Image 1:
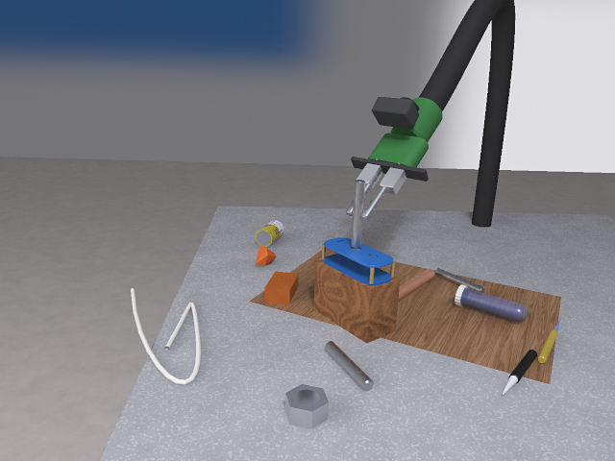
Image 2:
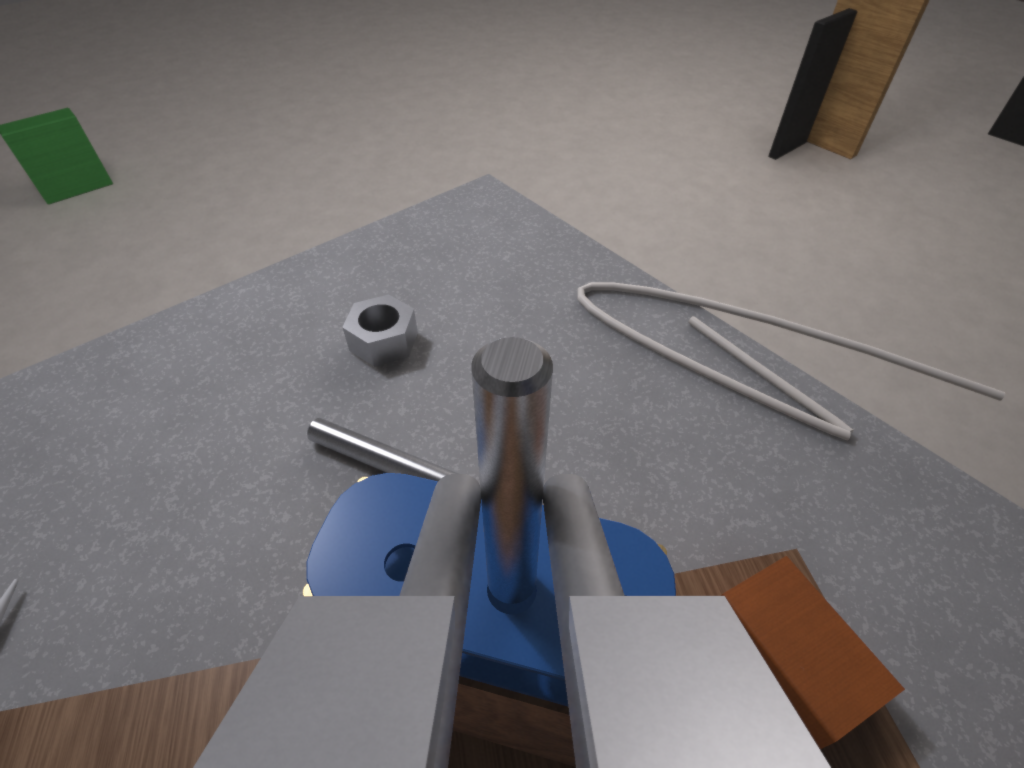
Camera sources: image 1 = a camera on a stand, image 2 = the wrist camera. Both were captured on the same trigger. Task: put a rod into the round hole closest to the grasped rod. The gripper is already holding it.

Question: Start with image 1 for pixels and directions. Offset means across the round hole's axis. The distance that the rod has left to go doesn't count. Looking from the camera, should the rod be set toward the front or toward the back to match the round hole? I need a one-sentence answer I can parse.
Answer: It should be set toward the back.
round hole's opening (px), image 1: (356, 248)
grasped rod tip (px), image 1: (355, 246)
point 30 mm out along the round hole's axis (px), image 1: (357, 226)
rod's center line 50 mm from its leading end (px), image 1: (358, 210)
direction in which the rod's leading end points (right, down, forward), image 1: [-0.03, 0.95, 0.32]
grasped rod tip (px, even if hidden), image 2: (511, 581)
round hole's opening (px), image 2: (511, 589)
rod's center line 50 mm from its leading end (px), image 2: (512, 486)
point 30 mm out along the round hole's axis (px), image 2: (512, 539)
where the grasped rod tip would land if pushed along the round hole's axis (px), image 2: (511, 584)
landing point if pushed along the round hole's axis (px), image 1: (355, 248)
